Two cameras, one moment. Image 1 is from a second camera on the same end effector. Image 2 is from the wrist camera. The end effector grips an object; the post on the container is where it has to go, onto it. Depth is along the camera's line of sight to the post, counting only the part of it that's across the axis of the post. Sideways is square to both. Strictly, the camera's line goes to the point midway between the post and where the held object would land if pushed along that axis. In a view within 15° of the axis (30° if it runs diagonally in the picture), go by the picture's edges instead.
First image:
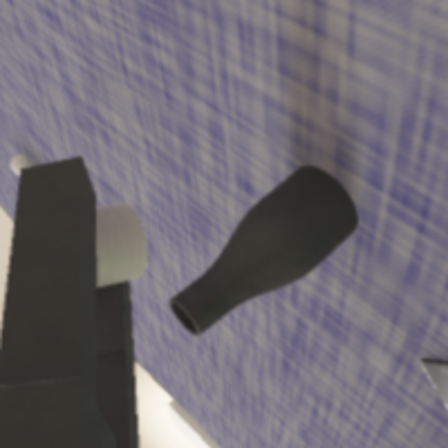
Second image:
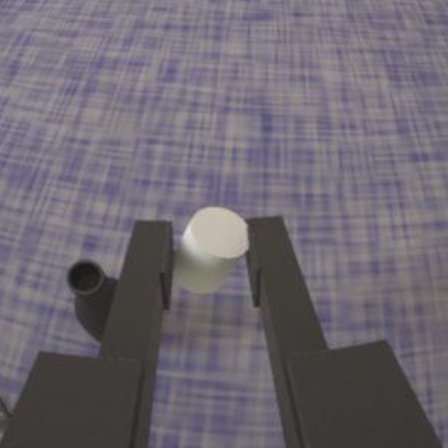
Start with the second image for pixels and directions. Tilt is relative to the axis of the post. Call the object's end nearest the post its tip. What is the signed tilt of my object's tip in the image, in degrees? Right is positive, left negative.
-22°
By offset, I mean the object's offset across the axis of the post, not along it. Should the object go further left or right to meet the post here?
left
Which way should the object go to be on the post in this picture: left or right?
left
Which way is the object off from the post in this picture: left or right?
right
